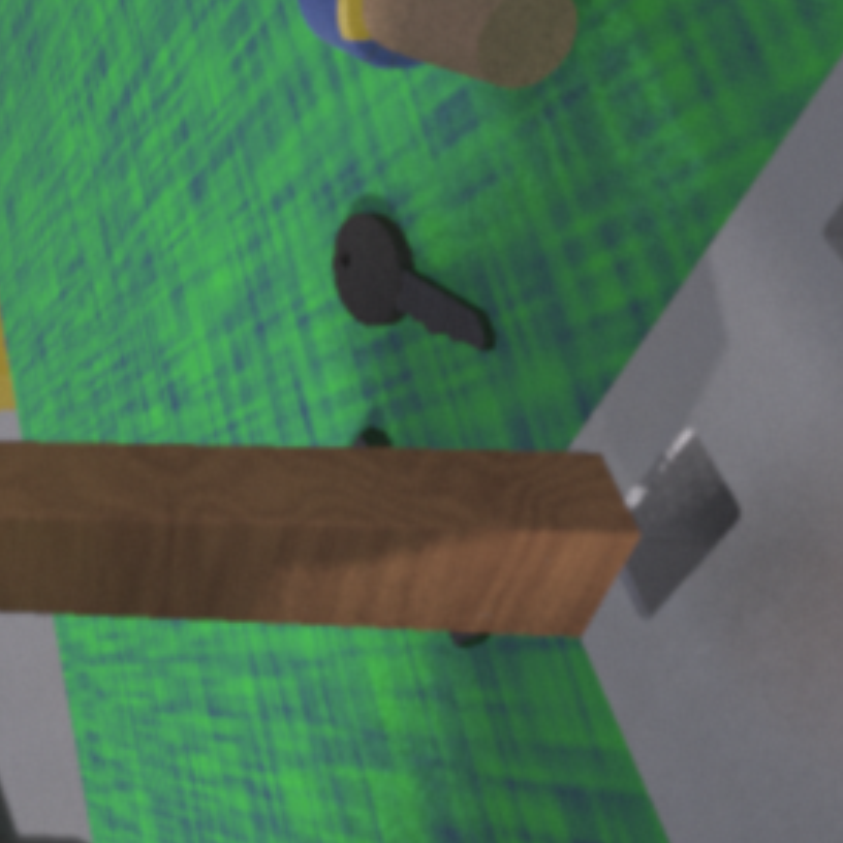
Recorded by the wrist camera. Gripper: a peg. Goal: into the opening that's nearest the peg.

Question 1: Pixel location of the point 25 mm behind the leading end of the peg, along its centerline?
[348, 538]
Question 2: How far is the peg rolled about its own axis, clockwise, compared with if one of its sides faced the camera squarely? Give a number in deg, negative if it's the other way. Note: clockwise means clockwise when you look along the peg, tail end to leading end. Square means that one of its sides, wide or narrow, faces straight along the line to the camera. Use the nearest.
-34.8
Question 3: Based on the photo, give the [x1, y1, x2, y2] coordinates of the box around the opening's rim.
[604, 429, 737, 617]
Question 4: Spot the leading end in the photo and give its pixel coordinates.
[590, 545]
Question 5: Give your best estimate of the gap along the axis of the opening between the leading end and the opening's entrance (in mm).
10.4
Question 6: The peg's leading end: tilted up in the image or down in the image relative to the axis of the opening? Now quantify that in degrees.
3.5° up
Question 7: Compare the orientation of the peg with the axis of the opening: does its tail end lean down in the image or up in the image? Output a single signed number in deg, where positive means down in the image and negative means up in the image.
3.5
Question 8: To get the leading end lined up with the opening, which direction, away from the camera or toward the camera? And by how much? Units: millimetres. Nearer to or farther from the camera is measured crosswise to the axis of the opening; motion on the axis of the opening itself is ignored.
3.4 mm away
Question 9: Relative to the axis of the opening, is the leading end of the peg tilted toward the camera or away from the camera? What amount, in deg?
7.0° toward
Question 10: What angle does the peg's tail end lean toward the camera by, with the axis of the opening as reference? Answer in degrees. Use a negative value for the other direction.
-7.0
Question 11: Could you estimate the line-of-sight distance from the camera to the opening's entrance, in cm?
16.3 cm
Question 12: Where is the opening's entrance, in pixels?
[665, 524]
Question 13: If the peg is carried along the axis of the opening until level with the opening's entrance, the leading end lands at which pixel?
[688, 554]
